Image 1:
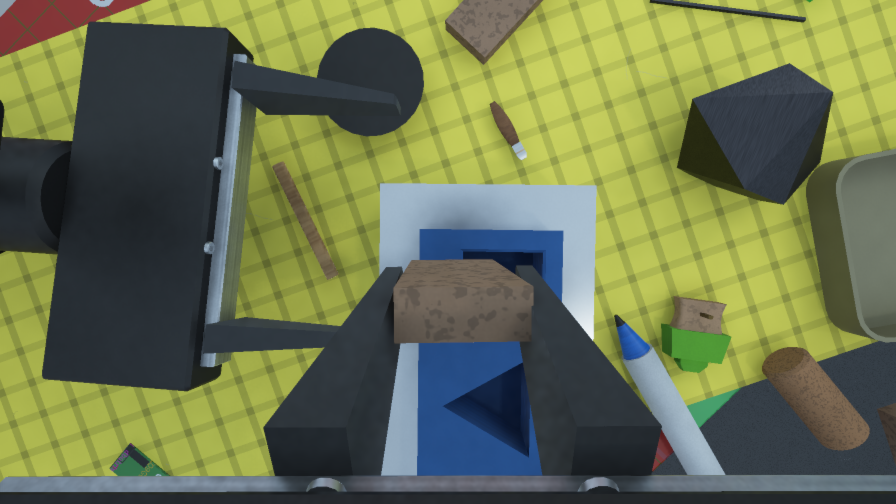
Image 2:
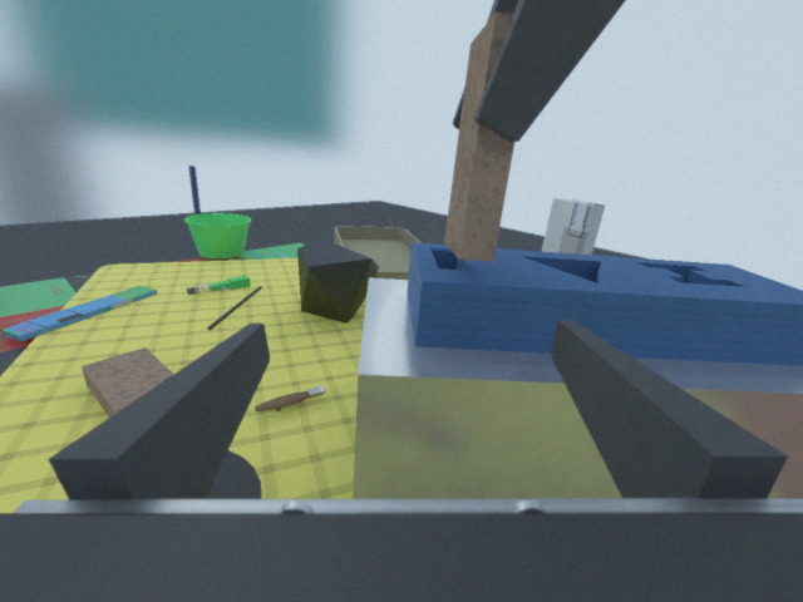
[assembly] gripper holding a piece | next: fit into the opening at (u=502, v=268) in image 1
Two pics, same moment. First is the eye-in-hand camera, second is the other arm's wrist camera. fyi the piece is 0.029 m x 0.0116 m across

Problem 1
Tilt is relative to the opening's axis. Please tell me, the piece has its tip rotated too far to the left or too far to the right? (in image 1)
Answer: Too far to the left.

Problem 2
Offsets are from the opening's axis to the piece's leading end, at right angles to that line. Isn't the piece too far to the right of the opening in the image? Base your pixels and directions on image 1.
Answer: No

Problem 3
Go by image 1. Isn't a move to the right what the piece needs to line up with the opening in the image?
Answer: Yes

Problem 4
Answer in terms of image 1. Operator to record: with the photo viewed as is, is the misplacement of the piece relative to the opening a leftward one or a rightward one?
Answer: Leftward

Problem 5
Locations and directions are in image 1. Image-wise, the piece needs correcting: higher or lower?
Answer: Higher

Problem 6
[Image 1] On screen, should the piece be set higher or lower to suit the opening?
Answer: higher

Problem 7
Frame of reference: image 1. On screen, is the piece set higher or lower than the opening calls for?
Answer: lower
